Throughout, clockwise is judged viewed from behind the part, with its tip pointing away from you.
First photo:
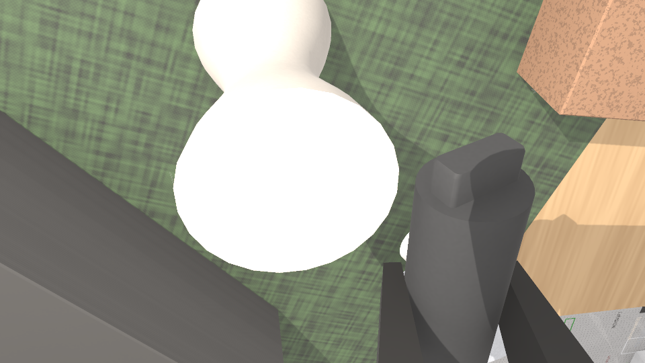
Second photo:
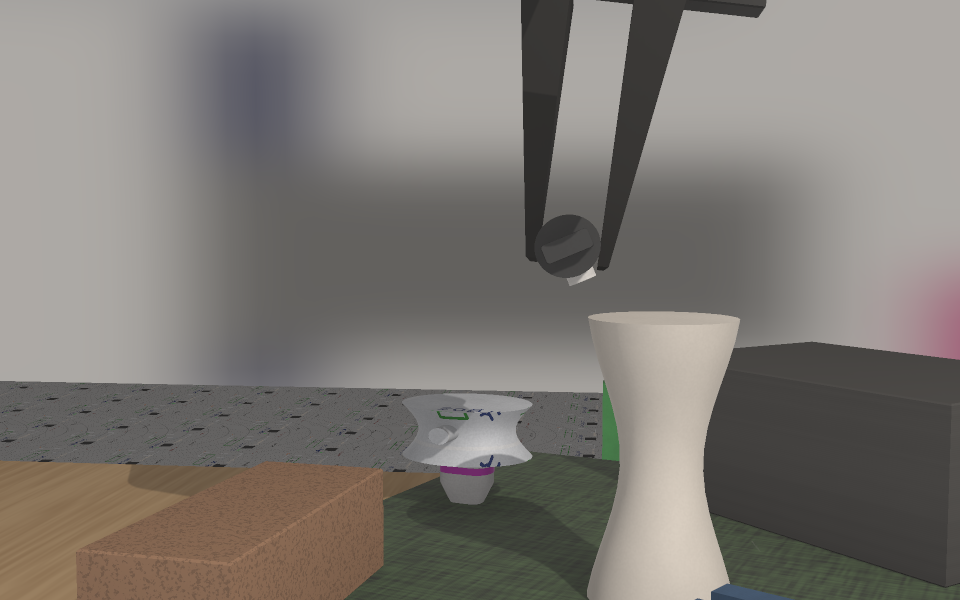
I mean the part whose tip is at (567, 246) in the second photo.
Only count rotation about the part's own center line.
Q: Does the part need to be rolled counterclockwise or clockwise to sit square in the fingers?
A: counterclockwise
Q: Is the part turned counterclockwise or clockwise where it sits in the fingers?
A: clockwise
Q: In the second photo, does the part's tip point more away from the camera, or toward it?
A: toward
